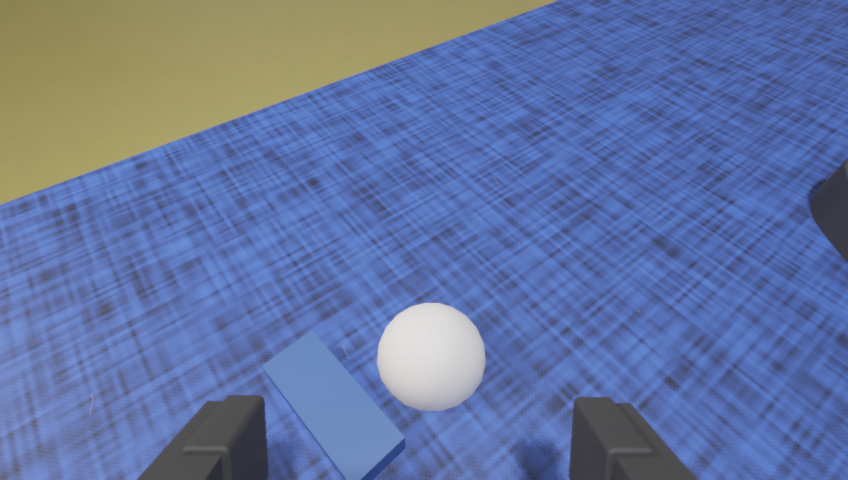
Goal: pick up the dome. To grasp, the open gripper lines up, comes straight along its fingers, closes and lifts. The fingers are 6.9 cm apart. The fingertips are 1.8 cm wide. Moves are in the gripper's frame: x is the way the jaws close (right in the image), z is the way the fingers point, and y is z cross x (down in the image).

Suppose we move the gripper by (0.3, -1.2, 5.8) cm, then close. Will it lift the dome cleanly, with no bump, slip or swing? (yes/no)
no
